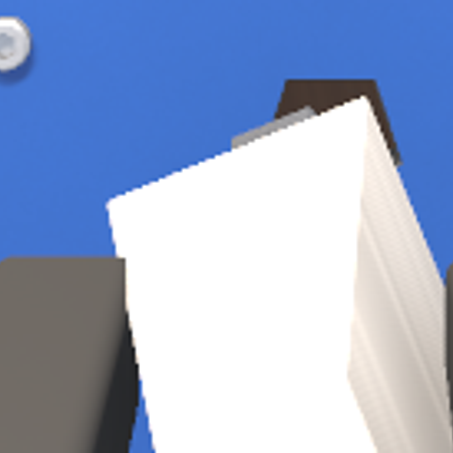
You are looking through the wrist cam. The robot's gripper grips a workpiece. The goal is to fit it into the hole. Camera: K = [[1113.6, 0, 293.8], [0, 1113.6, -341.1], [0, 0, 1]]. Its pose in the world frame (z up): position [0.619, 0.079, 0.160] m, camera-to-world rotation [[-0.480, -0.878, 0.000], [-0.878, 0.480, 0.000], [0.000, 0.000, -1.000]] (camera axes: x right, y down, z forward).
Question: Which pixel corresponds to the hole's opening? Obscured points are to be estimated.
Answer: (330, 140)
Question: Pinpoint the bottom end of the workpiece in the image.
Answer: (292, 171)
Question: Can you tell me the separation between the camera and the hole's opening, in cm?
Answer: 14.9 cm
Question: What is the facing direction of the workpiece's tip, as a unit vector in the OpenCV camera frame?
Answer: [0.00, 0.00, 1.00]
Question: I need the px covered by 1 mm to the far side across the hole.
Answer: 8.2
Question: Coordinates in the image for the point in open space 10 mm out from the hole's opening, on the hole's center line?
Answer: (333, 178)
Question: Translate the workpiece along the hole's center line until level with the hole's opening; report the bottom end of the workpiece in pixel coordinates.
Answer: (292, 132)
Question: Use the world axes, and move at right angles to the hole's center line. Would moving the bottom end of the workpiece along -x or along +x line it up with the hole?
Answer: -x
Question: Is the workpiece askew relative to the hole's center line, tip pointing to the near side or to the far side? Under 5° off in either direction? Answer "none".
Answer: none
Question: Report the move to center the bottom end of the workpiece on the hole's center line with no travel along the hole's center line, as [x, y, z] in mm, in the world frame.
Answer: [-3.1, -3.7, 0.0]
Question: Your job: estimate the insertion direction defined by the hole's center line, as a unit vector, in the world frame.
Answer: [0.00, 0.00, -1.00]
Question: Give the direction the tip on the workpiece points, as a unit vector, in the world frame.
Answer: [0.00, 0.00, -1.00]
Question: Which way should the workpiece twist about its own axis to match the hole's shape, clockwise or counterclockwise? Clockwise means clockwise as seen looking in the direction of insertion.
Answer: clockwise
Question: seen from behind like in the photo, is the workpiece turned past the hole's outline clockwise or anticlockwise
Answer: anticlockwise
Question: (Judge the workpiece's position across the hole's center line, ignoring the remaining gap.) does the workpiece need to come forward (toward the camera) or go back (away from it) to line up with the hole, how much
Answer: back, 1.1 mm
